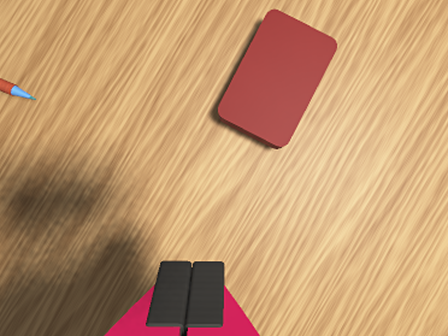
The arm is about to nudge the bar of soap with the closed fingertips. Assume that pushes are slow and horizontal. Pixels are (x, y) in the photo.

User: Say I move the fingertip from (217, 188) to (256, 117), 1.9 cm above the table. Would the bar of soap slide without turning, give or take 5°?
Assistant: Yes.
